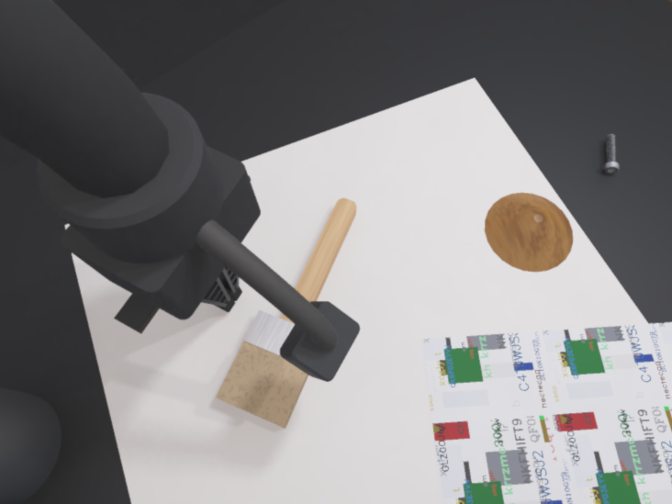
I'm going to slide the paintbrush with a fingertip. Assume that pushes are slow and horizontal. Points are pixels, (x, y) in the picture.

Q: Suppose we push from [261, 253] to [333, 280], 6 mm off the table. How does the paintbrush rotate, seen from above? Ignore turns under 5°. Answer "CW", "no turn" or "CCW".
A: CW
